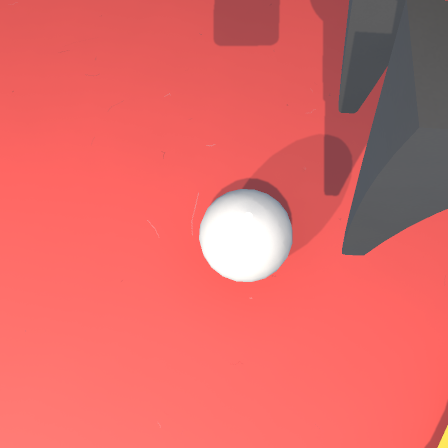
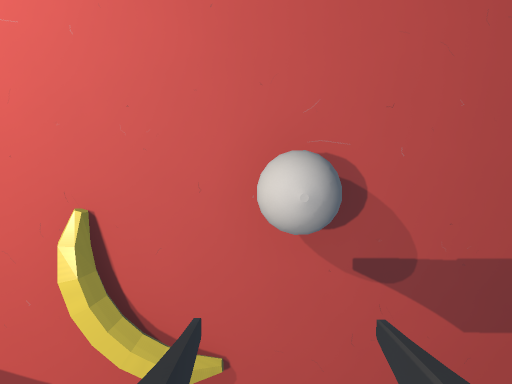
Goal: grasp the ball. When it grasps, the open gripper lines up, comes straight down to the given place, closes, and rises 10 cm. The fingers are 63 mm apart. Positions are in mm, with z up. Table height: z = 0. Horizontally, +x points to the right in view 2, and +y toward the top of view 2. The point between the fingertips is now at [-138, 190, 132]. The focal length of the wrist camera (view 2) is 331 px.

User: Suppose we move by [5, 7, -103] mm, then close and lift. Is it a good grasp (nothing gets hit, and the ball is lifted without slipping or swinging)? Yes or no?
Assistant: No
